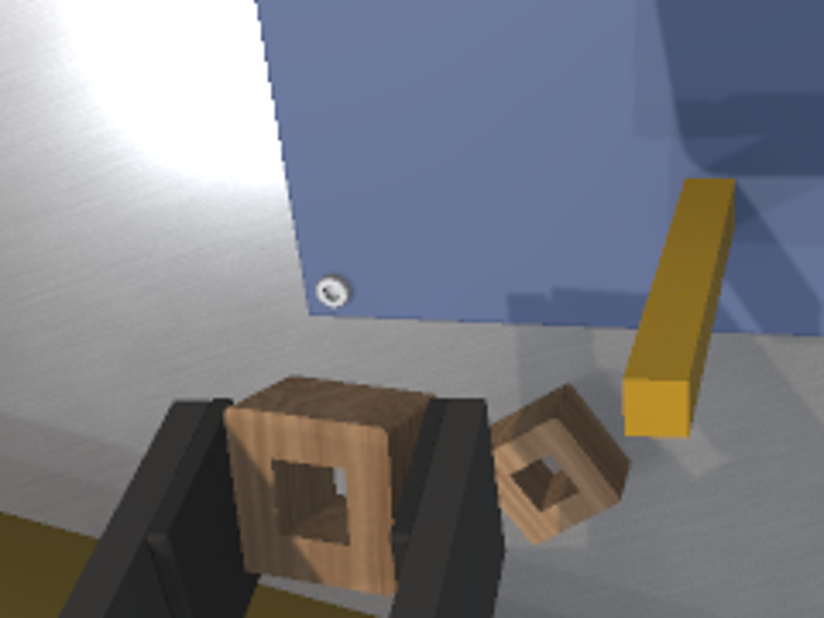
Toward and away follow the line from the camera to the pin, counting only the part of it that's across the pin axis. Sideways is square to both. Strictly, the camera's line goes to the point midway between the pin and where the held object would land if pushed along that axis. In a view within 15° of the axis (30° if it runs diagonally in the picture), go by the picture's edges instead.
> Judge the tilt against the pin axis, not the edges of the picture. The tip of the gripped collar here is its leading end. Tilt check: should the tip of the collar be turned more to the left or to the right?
left
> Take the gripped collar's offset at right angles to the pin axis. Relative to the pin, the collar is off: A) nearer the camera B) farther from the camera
B
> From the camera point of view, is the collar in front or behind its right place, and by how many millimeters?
Behind, 13.9 mm
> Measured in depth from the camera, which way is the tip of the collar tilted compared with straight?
Away from the camera
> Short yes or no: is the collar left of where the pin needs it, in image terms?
Yes
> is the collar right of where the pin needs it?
no
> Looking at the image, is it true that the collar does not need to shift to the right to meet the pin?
No
